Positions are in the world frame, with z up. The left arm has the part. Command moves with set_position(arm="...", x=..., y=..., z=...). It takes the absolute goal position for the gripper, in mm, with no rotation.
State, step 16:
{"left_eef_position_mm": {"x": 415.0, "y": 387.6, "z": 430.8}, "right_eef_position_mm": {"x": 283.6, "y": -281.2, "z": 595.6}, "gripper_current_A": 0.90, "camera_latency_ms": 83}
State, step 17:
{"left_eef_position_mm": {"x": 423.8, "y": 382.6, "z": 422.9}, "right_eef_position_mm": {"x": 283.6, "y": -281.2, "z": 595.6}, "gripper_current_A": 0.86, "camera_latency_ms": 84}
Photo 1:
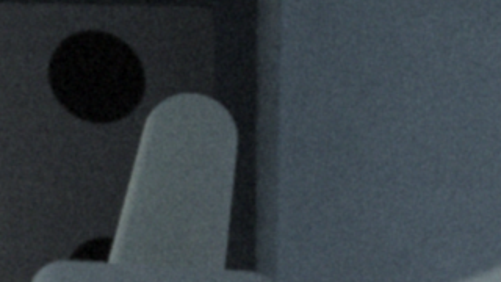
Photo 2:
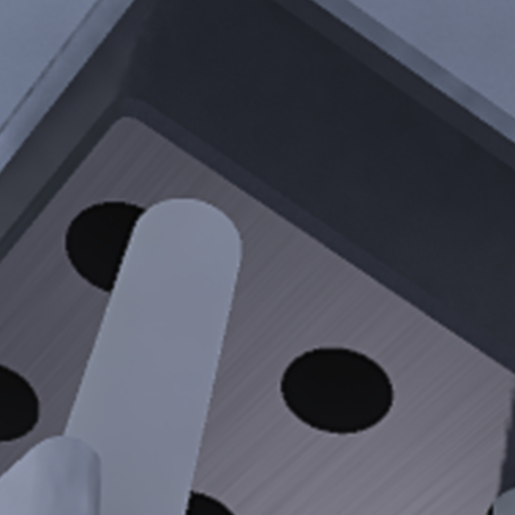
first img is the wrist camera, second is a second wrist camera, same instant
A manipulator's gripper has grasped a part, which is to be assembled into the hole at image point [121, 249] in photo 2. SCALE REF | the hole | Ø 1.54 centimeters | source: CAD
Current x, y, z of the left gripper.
{"x": 423.8, "y": 382.6, "z": 422.9}
